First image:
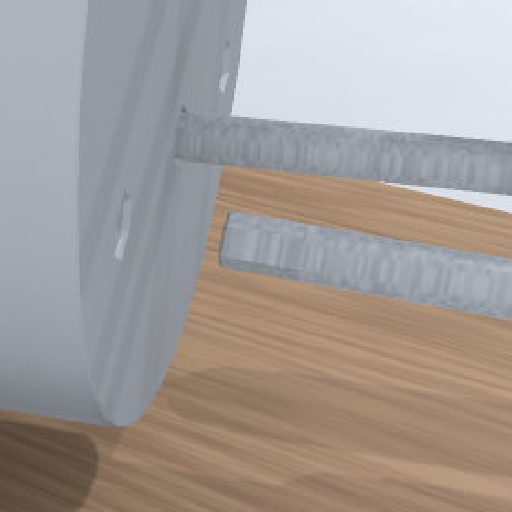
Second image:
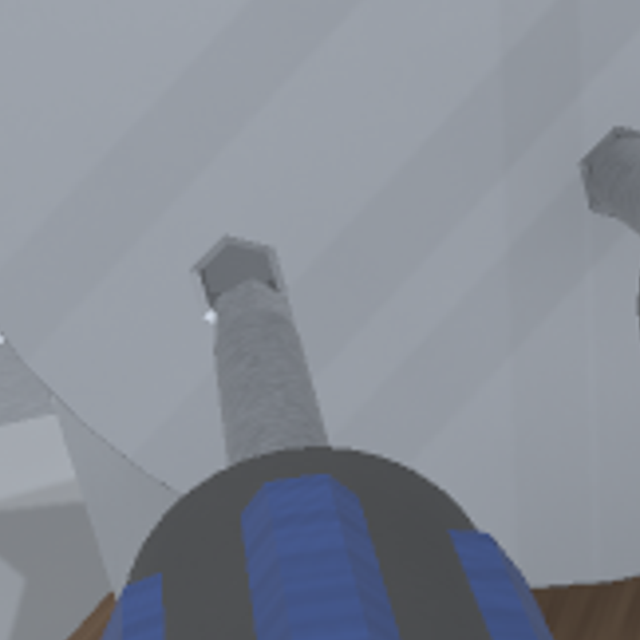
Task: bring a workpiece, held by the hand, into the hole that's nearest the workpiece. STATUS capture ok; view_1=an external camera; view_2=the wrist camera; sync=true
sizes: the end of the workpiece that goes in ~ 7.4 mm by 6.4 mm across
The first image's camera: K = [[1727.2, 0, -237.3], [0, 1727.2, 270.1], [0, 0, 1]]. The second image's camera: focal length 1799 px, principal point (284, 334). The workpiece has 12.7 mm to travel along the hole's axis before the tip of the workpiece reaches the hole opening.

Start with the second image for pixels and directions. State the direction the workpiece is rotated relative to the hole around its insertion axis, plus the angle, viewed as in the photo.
clockwise, 15°
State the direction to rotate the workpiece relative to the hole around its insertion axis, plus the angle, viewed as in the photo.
counterclockwise, 15°
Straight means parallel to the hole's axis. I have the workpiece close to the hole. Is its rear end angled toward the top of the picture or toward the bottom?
Bottom
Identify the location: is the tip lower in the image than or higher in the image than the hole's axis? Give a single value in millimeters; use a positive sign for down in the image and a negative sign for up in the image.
0.2
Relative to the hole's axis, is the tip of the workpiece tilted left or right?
left
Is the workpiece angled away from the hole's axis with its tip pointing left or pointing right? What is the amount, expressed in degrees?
left, 2 degrees
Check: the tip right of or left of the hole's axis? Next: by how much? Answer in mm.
right, 1.0 mm
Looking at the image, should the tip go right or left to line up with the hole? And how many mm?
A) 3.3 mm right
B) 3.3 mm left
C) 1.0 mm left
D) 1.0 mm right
C
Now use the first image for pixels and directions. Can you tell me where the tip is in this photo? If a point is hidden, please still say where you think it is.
(222, 238)
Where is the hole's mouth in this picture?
(123, 225)
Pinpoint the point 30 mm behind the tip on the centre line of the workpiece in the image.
(471, 282)
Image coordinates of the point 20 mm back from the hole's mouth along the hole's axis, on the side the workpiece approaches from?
(280, 244)
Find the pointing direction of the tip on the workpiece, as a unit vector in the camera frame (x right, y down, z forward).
[-0.93, -0.18, 0.33]
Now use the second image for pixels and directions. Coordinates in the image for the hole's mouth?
(238, 283)
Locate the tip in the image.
(251, 316)
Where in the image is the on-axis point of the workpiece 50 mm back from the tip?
(296, 547)
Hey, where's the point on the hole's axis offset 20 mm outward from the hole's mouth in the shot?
(241, 333)
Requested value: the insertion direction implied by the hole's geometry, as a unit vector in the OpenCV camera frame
[-0.04, -0.24, 0.97]
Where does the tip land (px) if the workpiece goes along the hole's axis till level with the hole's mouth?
(248, 285)
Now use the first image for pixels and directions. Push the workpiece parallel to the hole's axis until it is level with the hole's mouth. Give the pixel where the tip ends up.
(124, 227)
